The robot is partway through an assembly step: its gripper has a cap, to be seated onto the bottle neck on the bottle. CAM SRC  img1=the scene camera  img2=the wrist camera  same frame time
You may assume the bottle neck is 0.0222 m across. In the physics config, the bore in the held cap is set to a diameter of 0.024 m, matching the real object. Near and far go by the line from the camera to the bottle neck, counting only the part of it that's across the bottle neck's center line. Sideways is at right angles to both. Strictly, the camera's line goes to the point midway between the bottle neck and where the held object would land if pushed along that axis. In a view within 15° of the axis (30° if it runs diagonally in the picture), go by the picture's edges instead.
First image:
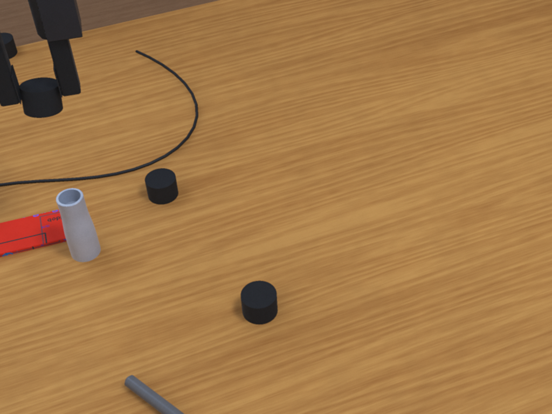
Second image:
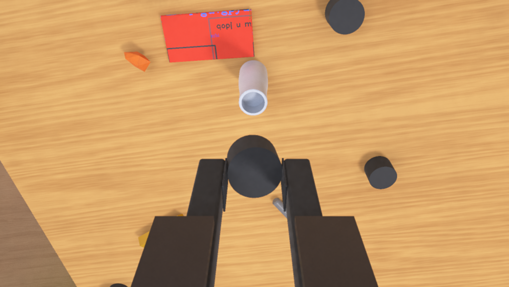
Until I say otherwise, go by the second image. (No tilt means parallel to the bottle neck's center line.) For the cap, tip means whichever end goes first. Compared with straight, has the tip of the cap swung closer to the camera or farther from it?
farther
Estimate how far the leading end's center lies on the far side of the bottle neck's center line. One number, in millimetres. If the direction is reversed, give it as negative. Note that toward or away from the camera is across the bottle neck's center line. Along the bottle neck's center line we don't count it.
-4.2
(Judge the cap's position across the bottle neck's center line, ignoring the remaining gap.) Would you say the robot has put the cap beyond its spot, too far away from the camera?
No
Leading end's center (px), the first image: [43, 110]
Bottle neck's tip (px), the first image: [69, 196]
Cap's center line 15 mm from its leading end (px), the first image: [40, 91]
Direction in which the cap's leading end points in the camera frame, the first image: [0.00, 0.85, 0.52]
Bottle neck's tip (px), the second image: [253, 102]
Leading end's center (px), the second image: [251, 158]
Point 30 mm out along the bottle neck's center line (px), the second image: [253, 120]
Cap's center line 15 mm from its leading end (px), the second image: [254, 169]
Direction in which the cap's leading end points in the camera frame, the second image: [-0.09, -0.34, 0.94]
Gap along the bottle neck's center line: 85.3 mm
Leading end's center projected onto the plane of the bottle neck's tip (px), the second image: [252, 97]
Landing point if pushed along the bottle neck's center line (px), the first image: [68, 193]
